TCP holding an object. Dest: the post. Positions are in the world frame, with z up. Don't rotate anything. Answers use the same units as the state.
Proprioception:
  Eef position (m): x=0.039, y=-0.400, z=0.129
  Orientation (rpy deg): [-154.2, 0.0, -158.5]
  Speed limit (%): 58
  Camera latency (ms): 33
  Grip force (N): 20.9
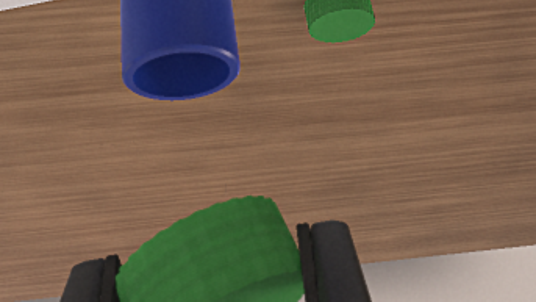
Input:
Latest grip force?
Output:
20.9 N

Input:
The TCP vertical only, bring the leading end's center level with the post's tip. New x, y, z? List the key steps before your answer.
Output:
Now at x=0.039, y=-0.400, z=0.129
Move by x=0.000, y=0.000, z=-0.027
x: 0.039 + 0.000 = 0.039
y: -0.400 + 0.000 = -0.400
z: 0.129 - 0.027 = 0.102
So: x=0.039, y=-0.400, z=0.102

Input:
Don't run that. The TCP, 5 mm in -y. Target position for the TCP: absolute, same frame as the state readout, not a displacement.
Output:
x=0.039, y=-0.405, z=0.129
